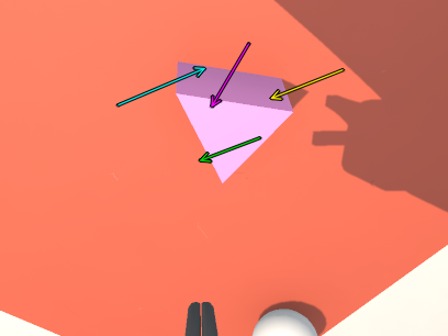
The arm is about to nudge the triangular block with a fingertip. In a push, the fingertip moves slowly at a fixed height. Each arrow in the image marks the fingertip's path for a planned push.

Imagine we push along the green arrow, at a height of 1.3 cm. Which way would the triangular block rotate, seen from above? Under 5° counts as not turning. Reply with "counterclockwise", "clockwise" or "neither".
clockwise
